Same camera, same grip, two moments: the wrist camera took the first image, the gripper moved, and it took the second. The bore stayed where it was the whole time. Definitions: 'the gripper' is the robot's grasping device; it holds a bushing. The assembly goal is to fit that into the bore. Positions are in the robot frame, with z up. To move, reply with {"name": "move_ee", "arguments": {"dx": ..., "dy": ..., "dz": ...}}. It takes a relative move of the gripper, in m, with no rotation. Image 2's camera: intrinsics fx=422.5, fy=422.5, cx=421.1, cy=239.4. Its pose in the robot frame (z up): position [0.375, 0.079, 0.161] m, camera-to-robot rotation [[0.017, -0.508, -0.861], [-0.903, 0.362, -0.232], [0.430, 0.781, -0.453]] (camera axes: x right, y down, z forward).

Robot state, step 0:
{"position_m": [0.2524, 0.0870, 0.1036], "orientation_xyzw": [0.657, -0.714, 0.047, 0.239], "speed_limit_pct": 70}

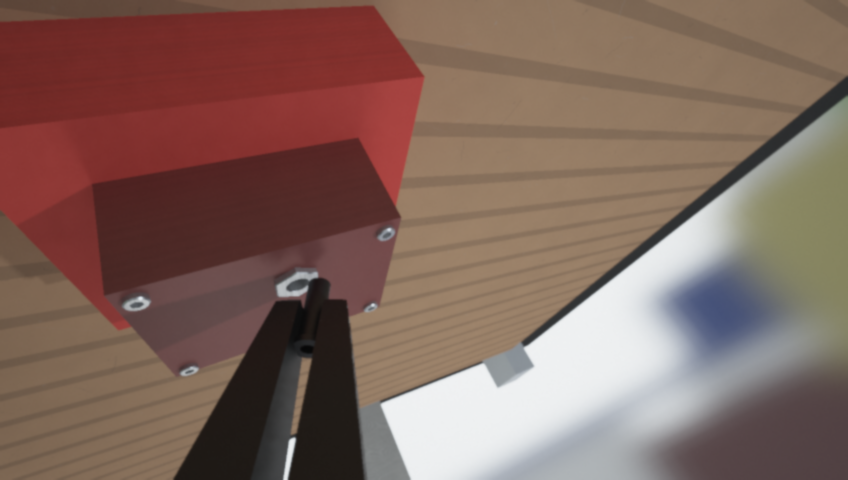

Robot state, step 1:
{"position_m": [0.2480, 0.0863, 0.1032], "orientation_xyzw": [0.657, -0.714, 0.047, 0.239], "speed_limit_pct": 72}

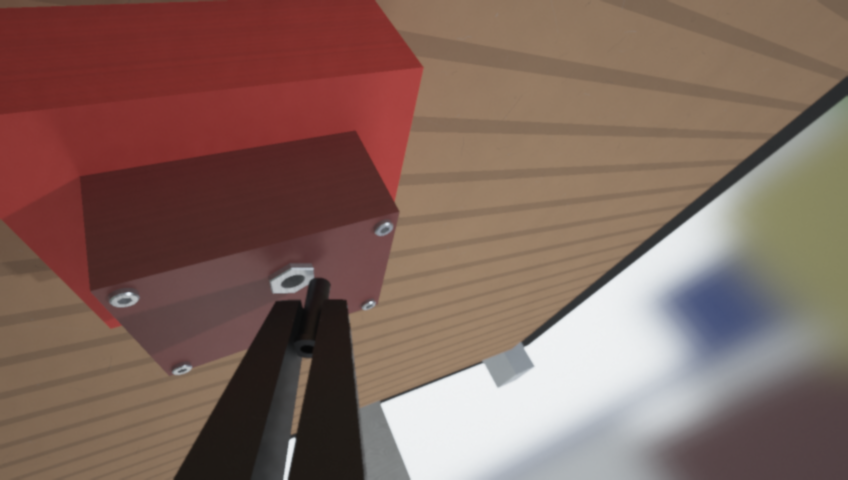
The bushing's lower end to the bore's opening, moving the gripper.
{"name": "move_ee", "arguments": {"dx": 0.0021, "dy": 0.0075, "dz": -0.0036}}

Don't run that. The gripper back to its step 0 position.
{"name": "move_ee", "arguments": {"dx": 0.0044, "dy": 0.0007, "dz": 0.0004}}
